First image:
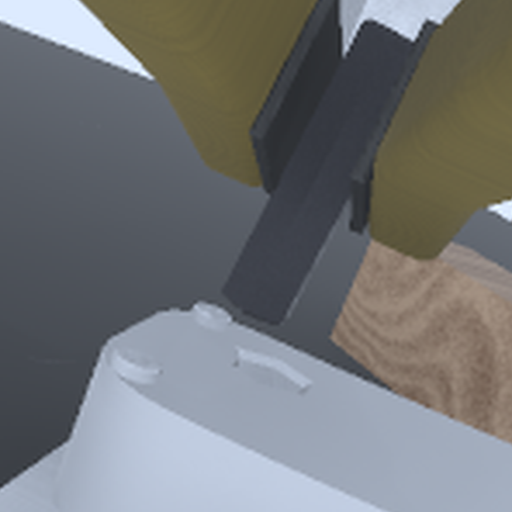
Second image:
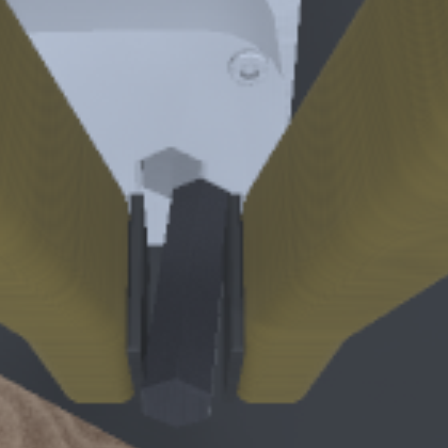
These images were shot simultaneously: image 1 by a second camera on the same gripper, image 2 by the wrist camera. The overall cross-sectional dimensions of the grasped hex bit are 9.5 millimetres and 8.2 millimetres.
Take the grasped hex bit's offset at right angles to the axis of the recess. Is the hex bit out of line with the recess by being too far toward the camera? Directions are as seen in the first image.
Yes

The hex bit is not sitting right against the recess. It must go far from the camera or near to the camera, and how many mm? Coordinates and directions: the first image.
Far from the camera, by 1 mm.

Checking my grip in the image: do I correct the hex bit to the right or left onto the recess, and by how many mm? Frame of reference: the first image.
Right, 5 mm

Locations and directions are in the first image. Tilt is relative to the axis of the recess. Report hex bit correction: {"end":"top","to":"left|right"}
{"end":"top","to":"left"}

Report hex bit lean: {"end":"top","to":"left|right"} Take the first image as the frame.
{"end":"top","to":"right"}
